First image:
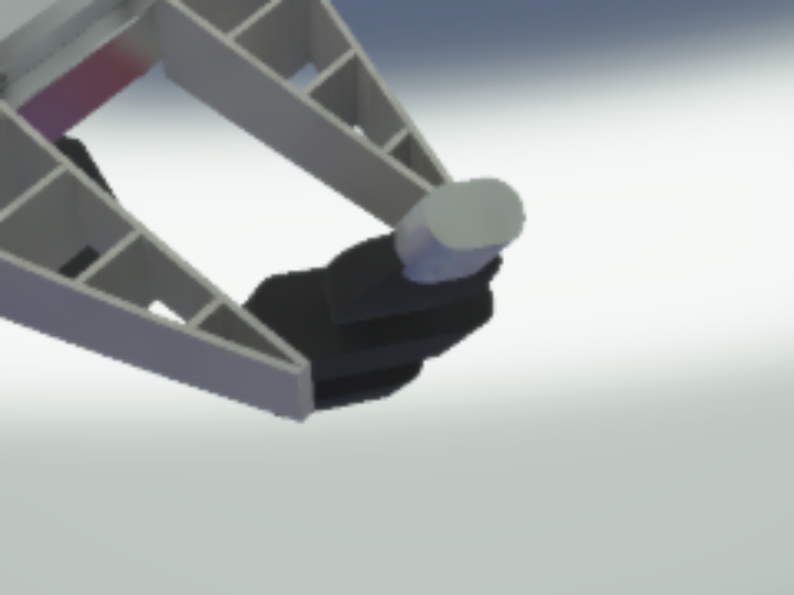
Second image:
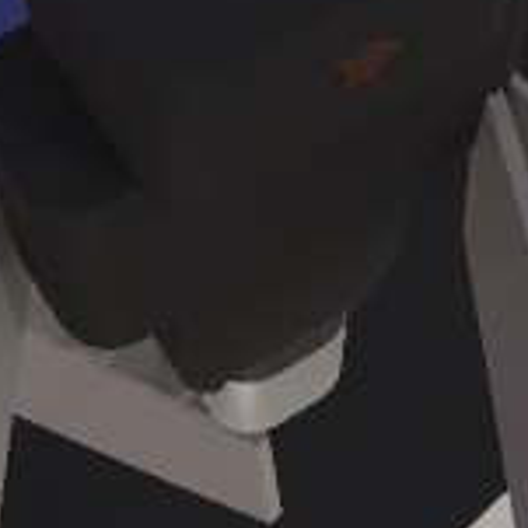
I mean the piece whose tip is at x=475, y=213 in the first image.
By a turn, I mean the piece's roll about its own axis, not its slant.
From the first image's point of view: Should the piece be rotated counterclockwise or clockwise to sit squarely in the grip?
Counterclockwise
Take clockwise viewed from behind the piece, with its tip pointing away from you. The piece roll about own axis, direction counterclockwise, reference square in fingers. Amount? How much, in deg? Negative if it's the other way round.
31.9
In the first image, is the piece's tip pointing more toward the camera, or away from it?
Toward
